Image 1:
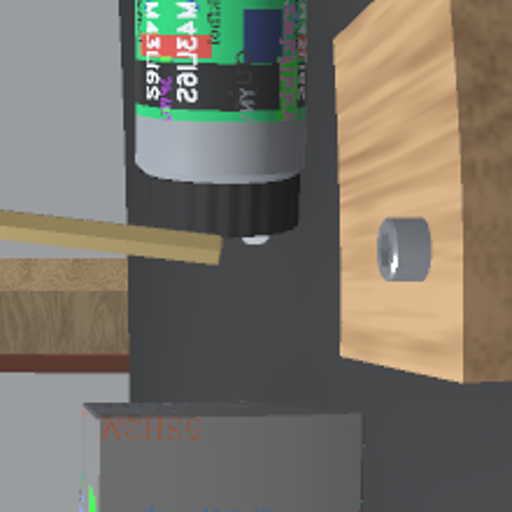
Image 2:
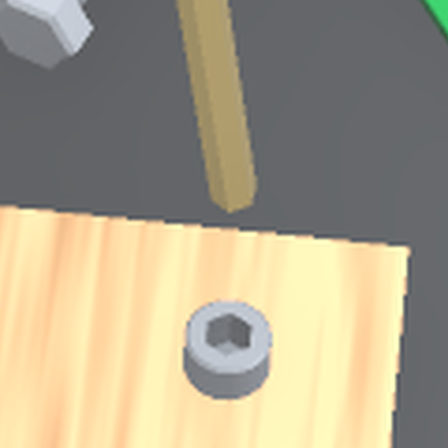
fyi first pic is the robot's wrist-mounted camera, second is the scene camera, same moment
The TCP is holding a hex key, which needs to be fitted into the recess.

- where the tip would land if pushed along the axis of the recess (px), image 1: (386,248)
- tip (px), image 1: (219,249)
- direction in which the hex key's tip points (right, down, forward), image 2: [0.11, 0.49, 0.87]
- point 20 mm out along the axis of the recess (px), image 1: (239,251)
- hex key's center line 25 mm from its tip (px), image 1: (29,227)
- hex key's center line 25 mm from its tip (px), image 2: (207,34)
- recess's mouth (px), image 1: (385,249)
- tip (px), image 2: (234,194)
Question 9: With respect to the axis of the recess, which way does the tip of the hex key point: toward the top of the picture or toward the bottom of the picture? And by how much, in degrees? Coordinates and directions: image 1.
down, 7 degrees
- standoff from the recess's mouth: 22.7 mm
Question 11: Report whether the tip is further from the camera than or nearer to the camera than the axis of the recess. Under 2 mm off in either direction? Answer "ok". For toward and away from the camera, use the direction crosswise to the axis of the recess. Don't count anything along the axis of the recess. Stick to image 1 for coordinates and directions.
ok
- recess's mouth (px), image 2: (228,334)
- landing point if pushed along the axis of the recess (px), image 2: (227,328)
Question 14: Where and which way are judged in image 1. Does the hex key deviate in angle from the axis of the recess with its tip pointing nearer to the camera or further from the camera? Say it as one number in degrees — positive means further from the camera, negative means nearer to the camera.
-2
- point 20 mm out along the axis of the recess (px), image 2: (234,216)
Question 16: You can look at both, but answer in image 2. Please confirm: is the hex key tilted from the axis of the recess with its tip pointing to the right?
yes
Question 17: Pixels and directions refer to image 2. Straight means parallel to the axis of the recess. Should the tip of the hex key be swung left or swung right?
It should be swung left.
